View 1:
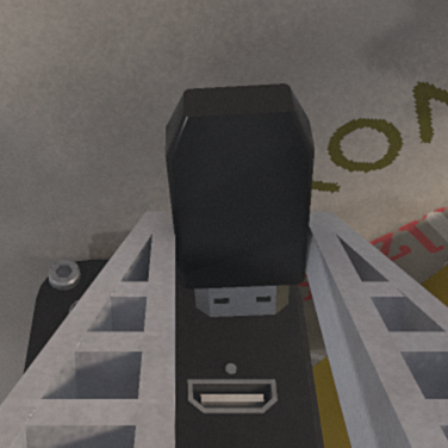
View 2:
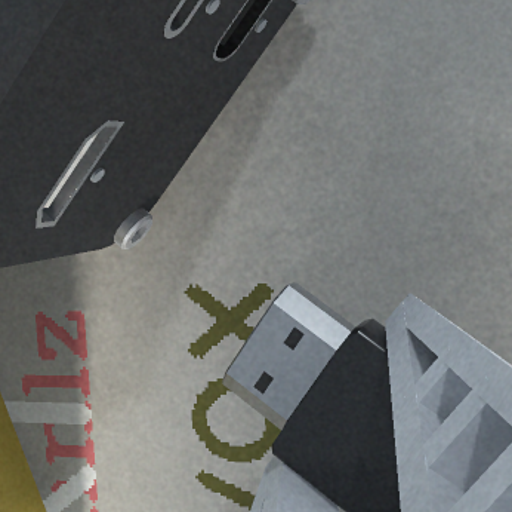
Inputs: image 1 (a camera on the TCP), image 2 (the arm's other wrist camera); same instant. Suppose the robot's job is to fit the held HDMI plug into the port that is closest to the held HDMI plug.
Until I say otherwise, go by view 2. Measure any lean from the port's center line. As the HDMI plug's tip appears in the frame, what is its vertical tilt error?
Tip tilted down
